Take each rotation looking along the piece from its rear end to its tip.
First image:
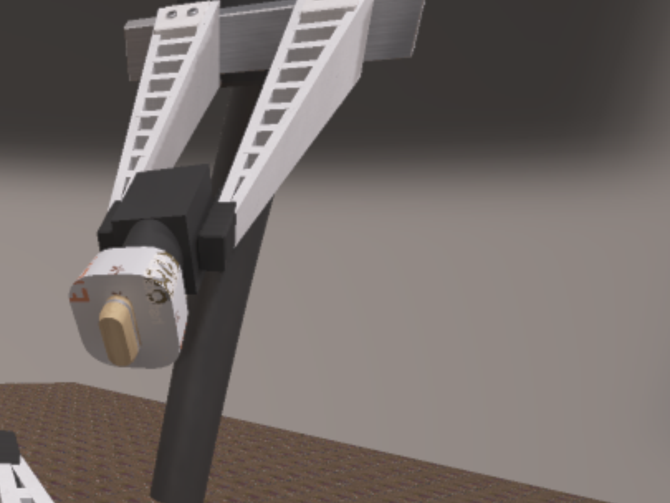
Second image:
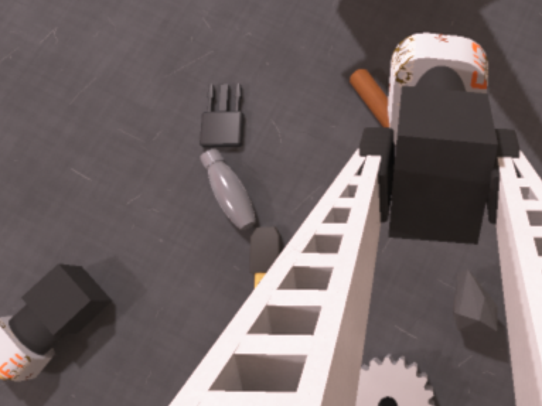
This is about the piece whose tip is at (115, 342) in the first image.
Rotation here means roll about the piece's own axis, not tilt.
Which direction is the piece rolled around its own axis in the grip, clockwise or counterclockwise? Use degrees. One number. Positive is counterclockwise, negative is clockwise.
-6
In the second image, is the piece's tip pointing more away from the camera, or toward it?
Away
